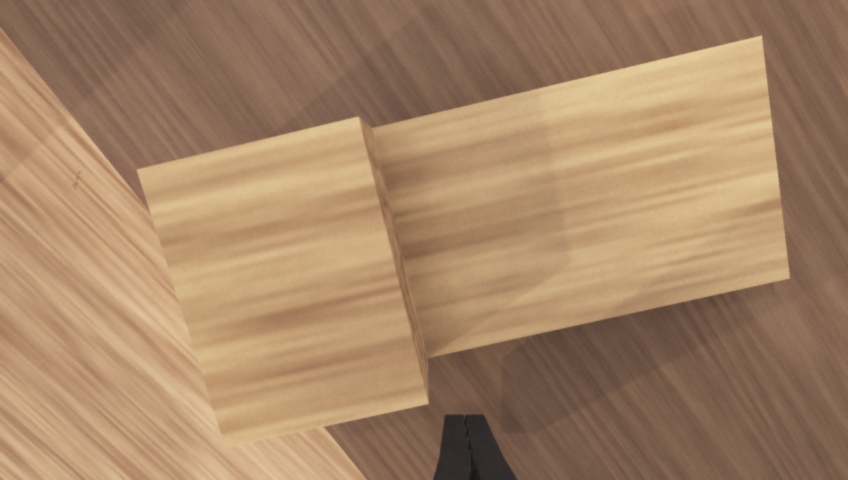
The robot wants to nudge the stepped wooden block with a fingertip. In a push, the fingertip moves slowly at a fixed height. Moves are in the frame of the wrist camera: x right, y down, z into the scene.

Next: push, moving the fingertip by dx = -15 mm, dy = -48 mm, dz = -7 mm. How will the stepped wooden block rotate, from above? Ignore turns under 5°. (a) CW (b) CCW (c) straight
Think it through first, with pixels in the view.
The push goes from (464, 454) to (402, 264).
In the view, it goes mostly up.
The center of mass is at (445, 235).
The push's line passes left of the center of mass.
Pushing up, left of the center of mass, turns it clockwise.
Answer: a

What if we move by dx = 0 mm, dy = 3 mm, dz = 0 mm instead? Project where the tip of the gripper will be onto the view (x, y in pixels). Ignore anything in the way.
(464, 465)

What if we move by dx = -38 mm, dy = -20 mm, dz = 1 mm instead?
(312, 373)

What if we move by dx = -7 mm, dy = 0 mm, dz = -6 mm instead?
(436, 467)
